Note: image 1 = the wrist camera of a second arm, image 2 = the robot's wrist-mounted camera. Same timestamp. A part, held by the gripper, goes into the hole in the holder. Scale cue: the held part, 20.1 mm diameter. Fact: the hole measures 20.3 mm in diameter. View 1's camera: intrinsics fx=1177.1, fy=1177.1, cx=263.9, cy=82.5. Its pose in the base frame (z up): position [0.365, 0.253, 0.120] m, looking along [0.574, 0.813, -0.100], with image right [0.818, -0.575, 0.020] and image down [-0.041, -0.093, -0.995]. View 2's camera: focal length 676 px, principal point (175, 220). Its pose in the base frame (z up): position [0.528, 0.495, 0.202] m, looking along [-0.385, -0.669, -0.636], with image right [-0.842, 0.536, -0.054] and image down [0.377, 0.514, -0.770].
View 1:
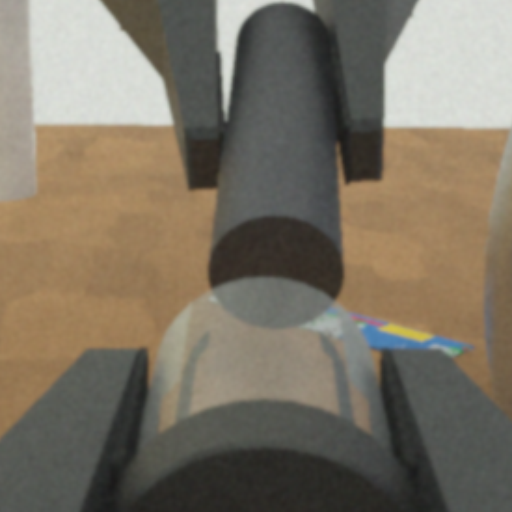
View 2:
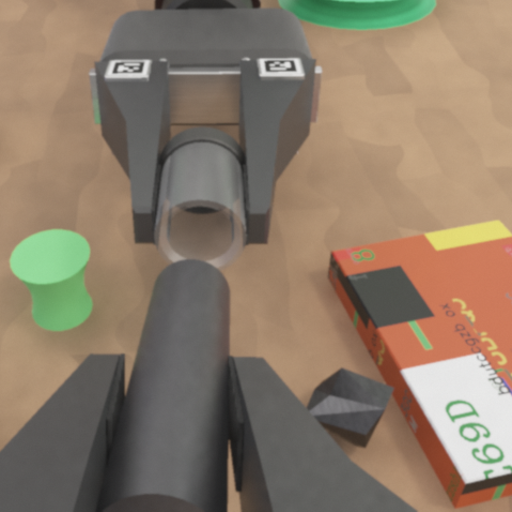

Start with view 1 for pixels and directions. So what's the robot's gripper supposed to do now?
Swing the part's rear end 14.6 degrees away from the viewer, pivoting on its tip. Move the part 2 mm to the left and 3 mm away from the viewer. Then guide it straight in.
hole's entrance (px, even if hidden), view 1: (264, 382)
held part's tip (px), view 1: (275, 273)
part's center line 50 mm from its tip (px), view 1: (280, 117)
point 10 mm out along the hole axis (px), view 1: (264, 349)
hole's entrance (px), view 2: (200, 238)
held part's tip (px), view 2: (191, 294)
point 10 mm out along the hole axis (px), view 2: (199, 259)
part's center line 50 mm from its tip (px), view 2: (175, 411)
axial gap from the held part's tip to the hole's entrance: 29 mm
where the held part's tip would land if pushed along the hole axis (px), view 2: (194, 229)
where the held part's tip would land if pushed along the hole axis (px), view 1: (278, 357)
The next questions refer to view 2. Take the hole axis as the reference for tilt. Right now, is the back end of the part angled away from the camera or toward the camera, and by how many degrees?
Toward the camera, 14.5 degrees
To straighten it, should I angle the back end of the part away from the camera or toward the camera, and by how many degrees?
Away from the camera, 14.5 degrees
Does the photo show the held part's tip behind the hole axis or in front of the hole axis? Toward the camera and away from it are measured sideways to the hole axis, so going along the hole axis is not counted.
in front
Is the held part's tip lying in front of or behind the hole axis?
in front
